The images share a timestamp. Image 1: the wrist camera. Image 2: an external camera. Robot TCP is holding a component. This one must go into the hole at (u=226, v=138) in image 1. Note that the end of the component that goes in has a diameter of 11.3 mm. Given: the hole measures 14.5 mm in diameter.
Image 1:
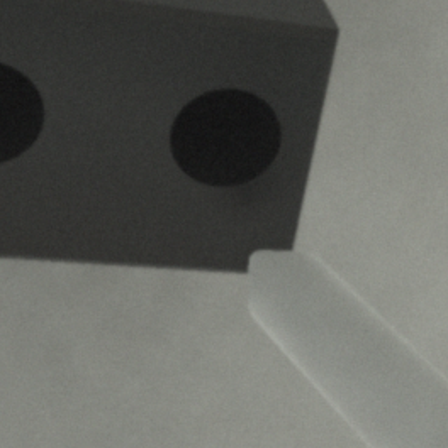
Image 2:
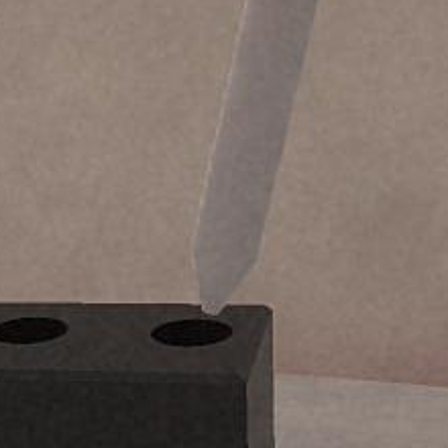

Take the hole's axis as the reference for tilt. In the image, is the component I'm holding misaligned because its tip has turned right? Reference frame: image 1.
No
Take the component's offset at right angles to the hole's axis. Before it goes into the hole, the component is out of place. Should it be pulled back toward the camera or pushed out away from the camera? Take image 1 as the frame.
Pulled back
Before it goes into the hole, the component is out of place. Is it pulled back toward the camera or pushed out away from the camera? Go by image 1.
Pushed out
